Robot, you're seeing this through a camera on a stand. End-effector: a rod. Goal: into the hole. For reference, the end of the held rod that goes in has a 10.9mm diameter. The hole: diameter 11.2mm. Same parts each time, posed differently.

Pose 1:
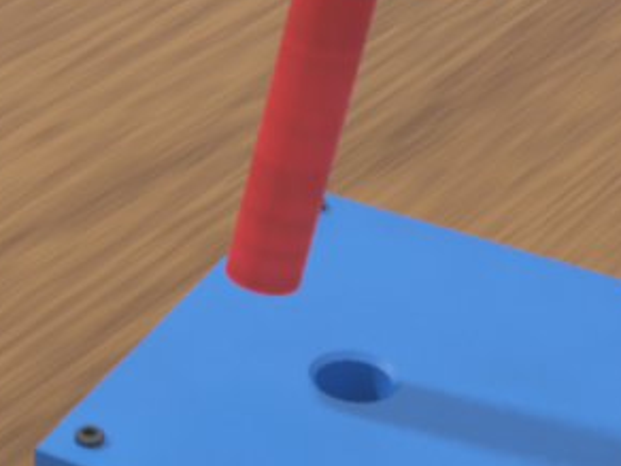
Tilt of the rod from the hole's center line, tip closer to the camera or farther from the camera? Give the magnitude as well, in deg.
4.7 degrees closer
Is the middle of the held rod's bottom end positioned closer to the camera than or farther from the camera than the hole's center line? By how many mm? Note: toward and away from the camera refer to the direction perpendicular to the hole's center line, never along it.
0.8 mm farther
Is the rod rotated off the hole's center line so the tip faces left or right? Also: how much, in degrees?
7.2 degrees left
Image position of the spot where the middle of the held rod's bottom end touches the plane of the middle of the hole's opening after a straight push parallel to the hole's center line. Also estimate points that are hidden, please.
(253, 360)
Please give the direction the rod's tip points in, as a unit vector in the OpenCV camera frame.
[-0.14, 0.84, 0.52]

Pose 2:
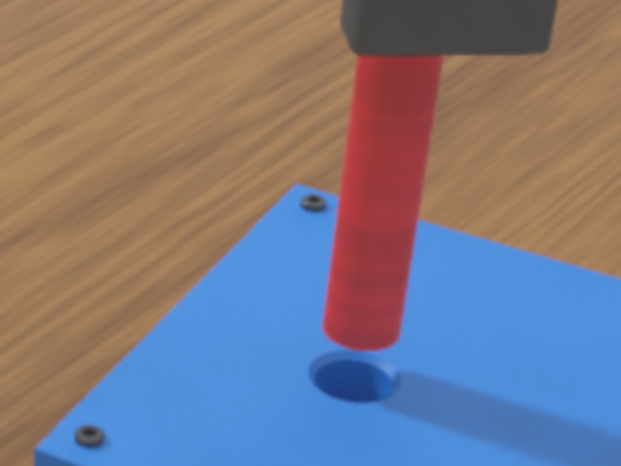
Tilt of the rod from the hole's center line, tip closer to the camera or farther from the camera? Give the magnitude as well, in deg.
0.0 degrees
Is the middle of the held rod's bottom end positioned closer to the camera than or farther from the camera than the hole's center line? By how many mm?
0.0 mm
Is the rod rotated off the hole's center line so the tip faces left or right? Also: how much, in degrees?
0.0 degrees
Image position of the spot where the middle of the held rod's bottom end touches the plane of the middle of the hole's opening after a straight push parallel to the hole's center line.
(354, 376)
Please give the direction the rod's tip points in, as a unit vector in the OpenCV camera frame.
[0.00, 0.82, 0.57]

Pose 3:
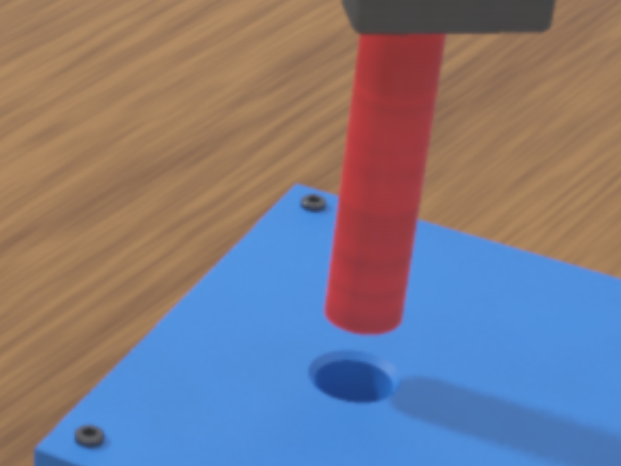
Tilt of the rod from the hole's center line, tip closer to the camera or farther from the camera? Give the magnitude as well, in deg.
0.3 degrees closer
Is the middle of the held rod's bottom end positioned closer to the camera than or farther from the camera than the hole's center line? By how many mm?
0.0 mm
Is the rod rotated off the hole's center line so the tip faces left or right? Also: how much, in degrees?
0.1 degrees right
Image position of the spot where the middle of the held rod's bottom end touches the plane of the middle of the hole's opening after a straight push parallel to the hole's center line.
(354, 376)
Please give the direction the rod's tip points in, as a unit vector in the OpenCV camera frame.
[0.00, 0.82, 0.57]

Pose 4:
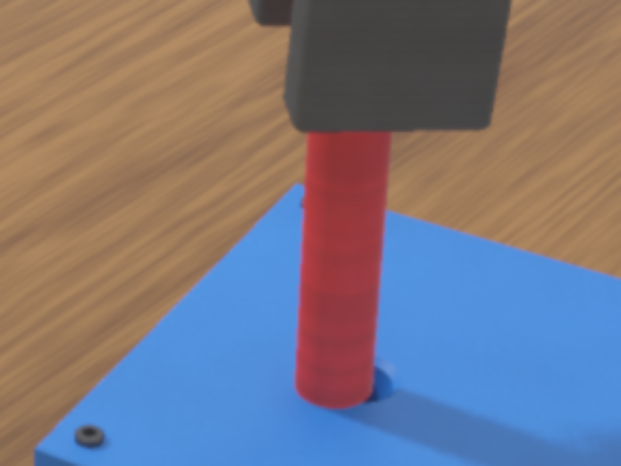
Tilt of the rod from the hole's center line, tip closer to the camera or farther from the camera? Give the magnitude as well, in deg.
2.3 degrees farther
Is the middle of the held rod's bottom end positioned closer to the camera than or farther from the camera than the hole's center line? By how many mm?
3.8 mm closer
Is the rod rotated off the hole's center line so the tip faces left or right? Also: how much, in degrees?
3.2 degrees right
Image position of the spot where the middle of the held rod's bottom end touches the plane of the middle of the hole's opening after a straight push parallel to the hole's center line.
(332, 388)
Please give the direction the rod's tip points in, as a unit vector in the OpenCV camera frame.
[0.06, 0.80, 0.59]

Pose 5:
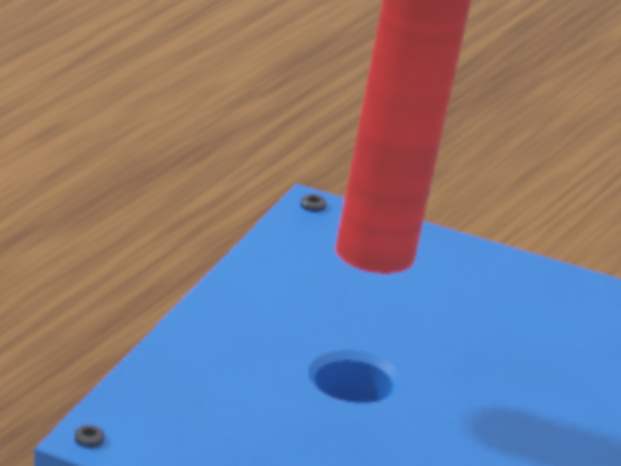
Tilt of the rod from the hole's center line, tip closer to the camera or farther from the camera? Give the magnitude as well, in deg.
1.4 degrees closer
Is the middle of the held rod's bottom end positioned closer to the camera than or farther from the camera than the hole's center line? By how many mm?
1.6 mm closer
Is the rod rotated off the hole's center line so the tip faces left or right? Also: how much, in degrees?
2.8 degrees left
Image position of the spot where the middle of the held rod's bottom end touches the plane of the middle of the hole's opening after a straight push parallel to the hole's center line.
(356, 382)
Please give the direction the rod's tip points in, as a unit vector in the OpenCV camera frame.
[-0.06, 0.82, 0.56]
